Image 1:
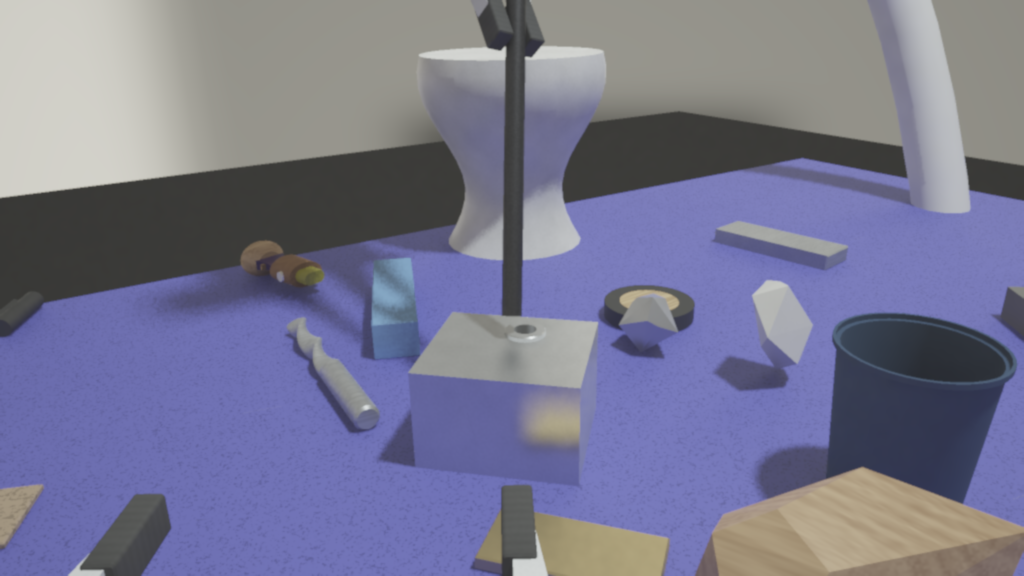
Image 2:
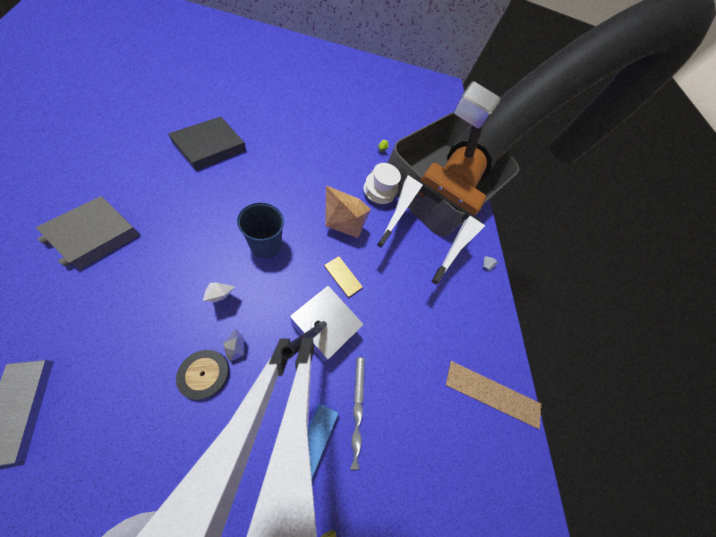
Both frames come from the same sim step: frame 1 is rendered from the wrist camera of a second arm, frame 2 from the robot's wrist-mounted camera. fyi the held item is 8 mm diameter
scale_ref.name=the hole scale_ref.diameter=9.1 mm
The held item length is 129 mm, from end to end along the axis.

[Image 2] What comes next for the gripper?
Tilt the held item's top 14° right and 18° up in the image, pivoting on its tip. Shift the held item 5 mm left and 1 mm up in the image. Then guide it straight in.
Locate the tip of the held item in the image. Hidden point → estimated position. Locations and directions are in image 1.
(511, 316)
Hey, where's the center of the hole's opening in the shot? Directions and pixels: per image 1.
(525, 329)
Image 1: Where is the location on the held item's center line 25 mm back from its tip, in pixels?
(512, 252)
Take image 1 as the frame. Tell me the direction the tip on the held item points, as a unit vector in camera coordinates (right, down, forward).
[-0.01, 1.00, -0.03]
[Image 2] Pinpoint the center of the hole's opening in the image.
(318, 324)
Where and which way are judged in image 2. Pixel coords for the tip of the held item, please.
(323, 324)
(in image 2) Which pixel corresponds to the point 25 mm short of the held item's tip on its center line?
(319, 327)
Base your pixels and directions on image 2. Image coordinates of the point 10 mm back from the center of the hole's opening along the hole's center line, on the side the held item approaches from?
(318, 322)
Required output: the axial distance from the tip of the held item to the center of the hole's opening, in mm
7
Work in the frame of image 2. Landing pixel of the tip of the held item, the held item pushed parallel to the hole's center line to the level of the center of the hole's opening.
(322, 325)
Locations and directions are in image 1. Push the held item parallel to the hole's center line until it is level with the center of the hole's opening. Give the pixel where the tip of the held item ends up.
(512, 331)
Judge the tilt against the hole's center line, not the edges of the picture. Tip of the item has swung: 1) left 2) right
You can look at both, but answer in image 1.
1
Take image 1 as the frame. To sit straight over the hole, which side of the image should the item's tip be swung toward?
Right
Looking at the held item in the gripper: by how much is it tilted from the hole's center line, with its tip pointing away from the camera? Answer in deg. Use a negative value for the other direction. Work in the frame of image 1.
-23
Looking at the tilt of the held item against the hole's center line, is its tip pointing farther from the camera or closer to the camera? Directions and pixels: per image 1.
closer
